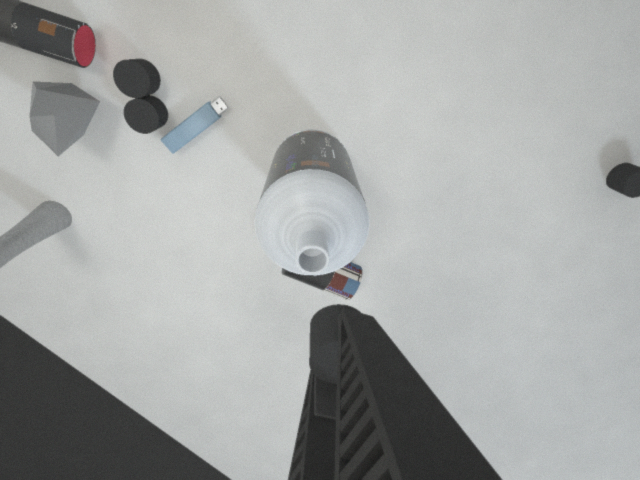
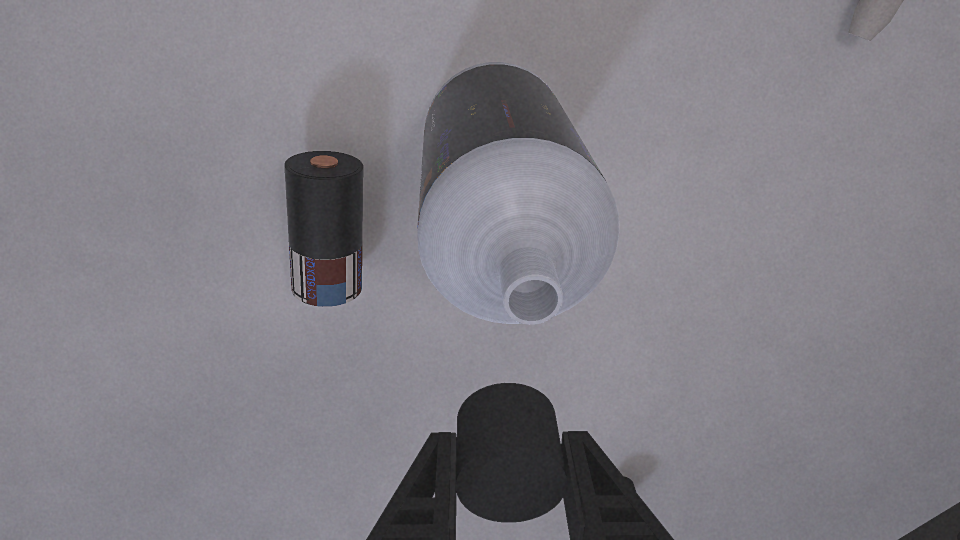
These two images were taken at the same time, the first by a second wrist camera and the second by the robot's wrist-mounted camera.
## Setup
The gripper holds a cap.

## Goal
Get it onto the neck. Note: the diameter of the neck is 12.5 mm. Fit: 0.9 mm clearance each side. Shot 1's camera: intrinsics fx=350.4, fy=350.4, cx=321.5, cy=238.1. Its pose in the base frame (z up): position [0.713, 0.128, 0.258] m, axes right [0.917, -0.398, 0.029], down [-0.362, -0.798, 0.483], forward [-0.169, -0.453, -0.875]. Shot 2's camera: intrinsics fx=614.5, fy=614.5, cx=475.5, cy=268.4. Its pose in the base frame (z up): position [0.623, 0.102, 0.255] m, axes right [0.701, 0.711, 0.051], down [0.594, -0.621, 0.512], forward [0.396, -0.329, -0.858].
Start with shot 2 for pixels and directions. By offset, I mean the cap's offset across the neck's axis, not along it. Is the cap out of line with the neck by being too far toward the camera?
No
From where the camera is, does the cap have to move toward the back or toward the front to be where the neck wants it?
front
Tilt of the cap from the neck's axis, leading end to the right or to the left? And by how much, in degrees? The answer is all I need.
Right, 2°
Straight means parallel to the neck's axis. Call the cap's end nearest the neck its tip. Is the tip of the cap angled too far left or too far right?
Too far right
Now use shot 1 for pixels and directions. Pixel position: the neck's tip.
(312, 260)
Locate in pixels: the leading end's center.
(337, 324)
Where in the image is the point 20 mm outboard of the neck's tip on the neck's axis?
(312, 294)
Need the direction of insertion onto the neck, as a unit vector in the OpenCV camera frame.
[-0.03, -0.48, 0.88]
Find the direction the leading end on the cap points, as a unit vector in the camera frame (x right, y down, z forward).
[-0.01, -0.51, 0.86]
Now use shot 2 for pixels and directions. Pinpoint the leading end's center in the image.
(506, 419)
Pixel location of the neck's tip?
(533, 300)
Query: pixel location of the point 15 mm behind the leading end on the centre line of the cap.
(511, 485)
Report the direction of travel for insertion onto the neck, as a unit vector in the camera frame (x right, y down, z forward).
[-0.05, -0.51, 0.86]
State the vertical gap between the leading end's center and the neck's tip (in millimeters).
22 mm
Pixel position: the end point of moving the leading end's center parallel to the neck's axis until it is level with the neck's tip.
(496, 345)
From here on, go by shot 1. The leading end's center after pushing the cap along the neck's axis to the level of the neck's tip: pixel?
(334, 284)
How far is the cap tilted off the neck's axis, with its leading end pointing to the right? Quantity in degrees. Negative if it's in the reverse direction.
1
